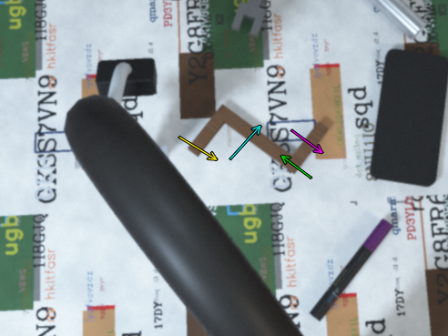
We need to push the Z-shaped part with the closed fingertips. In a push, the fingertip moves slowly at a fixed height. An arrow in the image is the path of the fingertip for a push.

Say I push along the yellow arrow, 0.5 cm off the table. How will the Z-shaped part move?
It slides, and turns counterclockwise by about 15° (seen from above).
